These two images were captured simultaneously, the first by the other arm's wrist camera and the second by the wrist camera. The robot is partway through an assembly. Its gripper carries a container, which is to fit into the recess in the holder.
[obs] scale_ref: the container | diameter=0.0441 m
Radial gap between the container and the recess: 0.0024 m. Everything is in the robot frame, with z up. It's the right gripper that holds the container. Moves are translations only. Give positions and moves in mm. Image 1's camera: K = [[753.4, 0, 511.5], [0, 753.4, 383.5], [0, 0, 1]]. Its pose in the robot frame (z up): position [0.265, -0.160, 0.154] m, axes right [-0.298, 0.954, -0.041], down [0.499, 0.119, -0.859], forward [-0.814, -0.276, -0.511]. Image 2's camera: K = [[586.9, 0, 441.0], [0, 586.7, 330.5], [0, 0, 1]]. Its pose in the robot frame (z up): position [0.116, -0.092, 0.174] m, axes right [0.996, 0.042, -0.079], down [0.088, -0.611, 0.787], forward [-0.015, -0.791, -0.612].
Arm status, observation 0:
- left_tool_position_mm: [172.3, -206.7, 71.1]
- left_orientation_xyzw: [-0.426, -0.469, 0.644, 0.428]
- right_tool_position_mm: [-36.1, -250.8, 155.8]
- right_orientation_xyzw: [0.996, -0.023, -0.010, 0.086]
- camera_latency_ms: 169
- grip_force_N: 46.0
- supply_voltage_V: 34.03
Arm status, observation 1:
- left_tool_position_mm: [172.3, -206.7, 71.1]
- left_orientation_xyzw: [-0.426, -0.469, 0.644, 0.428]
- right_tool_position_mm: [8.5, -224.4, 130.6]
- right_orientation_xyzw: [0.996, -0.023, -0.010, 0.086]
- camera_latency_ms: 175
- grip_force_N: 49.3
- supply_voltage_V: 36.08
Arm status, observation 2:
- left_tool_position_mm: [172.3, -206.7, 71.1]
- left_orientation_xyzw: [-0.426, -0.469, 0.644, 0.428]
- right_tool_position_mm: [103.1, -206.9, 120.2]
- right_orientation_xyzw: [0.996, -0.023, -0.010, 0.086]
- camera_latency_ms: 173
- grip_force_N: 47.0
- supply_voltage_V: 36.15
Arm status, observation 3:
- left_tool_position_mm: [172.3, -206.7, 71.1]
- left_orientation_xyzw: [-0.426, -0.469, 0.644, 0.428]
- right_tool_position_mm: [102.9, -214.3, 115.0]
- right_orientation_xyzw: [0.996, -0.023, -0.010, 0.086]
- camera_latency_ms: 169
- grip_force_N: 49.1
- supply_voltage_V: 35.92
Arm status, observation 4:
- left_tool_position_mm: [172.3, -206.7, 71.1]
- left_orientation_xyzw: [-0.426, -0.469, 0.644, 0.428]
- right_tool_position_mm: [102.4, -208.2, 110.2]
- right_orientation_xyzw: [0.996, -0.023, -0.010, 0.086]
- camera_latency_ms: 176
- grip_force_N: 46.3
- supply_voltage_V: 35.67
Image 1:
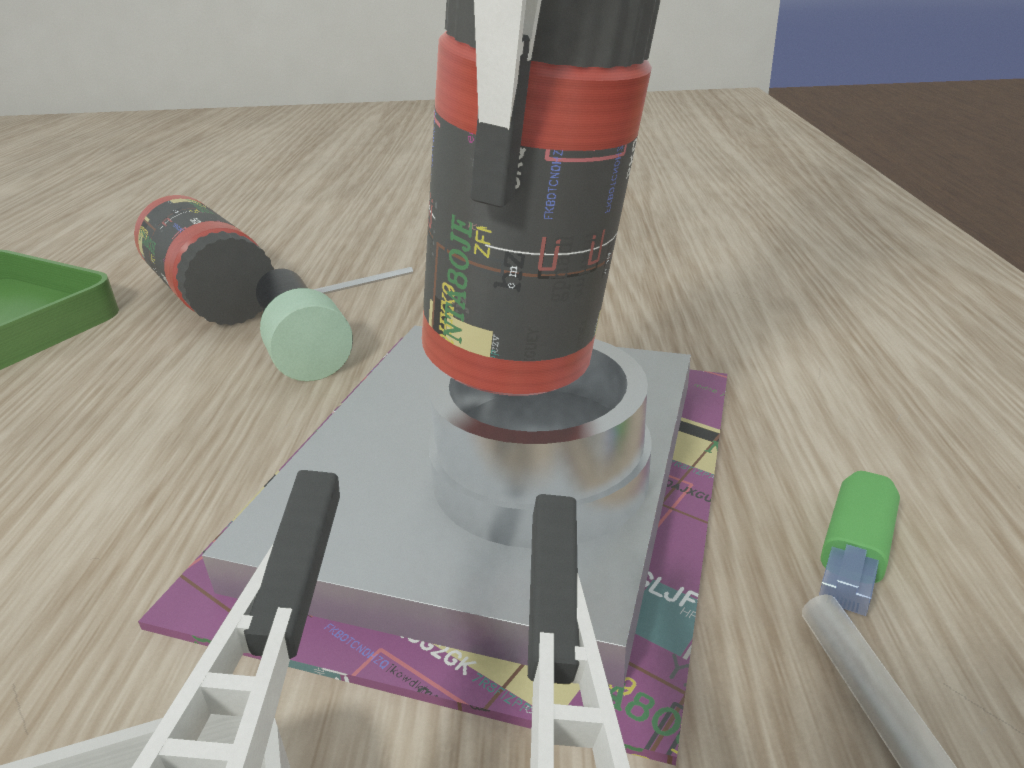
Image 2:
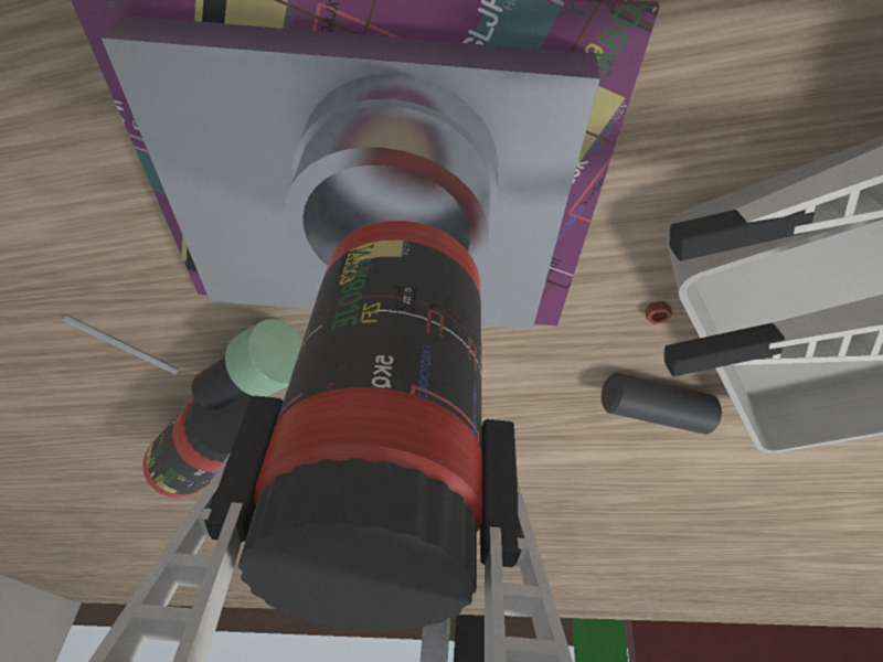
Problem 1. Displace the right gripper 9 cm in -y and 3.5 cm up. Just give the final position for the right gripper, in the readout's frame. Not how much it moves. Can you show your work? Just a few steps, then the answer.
Now at [102.4, -208.2, 110.2]
Move by [0.0, -90.0, 35.0]
x: 102.4 + 0.0 = 102.4
y: -208.2 - 90.0 = -298.2
z: 110.2 + 35.0 = 145.2
Final answer: [102.4, -298.2, 145.2]
